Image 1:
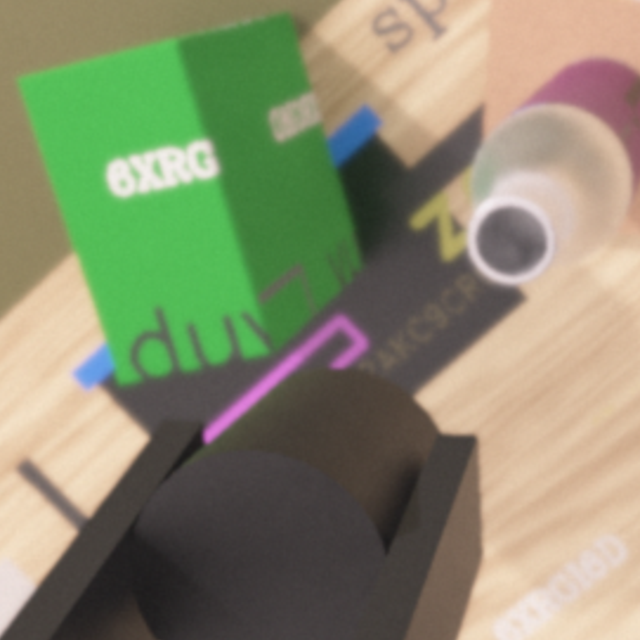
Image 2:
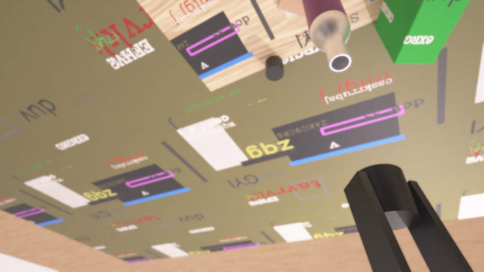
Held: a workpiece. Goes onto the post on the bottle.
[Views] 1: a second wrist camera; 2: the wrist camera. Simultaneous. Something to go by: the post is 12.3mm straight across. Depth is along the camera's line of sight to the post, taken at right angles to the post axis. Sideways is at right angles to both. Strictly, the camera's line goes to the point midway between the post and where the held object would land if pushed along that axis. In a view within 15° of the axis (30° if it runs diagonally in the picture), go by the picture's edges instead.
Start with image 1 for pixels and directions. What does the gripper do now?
It's lined up and straight, so guide it straight on.
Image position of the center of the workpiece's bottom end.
(344, 473)
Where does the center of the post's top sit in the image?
(511, 241)
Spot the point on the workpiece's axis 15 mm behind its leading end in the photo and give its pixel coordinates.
(279, 552)
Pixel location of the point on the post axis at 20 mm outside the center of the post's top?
(482, 281)
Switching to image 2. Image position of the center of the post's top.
(340, 63)
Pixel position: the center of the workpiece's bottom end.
(376, 175)
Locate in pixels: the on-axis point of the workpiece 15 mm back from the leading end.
(388, 211)
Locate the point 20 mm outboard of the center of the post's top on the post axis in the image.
(347, 85)
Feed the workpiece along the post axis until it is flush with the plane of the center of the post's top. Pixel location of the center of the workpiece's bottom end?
(340, 63)
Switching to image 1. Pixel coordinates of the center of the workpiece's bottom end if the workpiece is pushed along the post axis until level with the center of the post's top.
(511, 241)
